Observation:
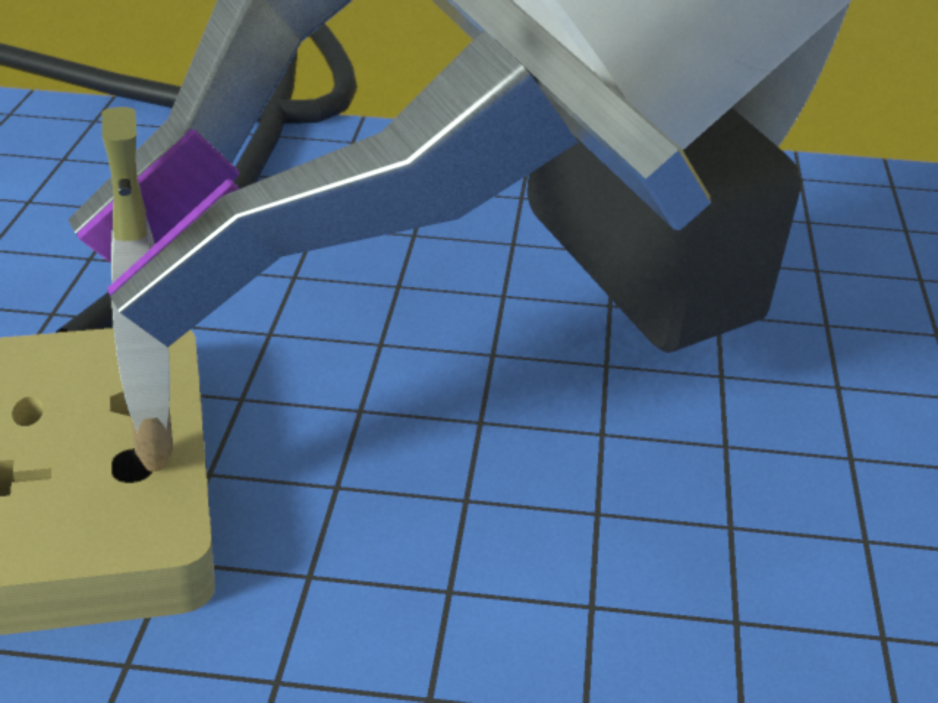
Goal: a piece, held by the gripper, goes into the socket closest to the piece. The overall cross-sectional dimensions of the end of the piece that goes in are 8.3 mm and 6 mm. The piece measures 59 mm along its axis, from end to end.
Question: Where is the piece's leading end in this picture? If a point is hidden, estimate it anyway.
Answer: [156, 463]
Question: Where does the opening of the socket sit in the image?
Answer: [132, 465]
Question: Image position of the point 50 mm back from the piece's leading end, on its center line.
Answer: [125, 179]
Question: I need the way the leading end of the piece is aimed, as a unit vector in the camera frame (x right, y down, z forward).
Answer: [-0.03, 0.86, 0.51]
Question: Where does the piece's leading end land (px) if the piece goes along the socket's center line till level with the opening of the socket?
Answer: [156, 464]
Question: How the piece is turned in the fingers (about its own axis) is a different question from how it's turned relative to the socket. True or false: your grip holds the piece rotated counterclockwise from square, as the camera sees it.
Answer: False
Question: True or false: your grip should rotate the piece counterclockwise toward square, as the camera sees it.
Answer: True
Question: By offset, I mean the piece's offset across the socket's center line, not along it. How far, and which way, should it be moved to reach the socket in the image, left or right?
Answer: 3.7 mm left
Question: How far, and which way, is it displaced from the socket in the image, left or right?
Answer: 3.7 mm right
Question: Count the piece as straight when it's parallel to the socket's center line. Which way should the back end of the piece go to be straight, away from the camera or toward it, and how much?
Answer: Toward the camera, 3 degrees.
